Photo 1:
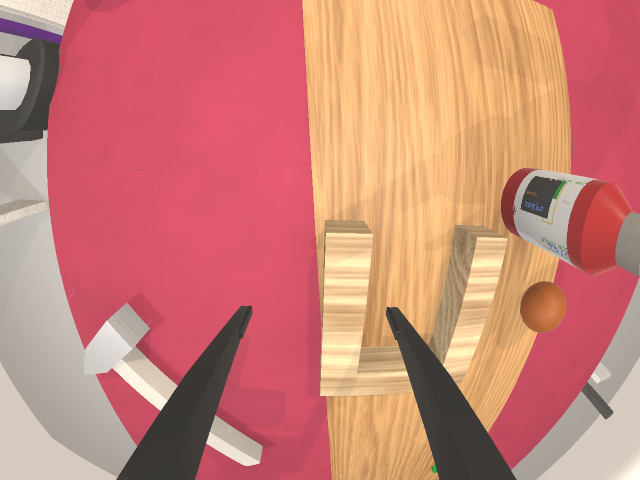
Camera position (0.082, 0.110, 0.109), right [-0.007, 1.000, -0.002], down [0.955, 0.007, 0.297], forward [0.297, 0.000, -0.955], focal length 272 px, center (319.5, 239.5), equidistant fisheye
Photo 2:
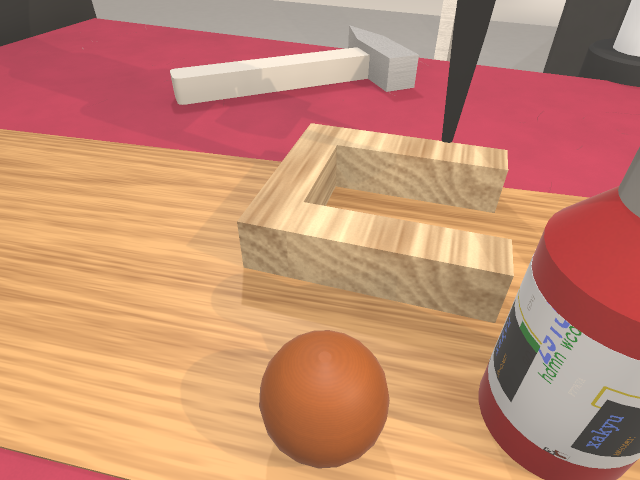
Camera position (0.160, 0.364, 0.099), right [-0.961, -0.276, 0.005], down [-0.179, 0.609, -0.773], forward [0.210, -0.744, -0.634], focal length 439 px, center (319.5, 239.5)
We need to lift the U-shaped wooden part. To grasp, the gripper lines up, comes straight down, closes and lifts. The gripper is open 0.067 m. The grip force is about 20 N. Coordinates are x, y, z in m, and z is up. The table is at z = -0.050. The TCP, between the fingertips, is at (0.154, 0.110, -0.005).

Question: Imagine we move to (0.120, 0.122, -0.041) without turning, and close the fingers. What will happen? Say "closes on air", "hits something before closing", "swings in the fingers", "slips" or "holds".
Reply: holds
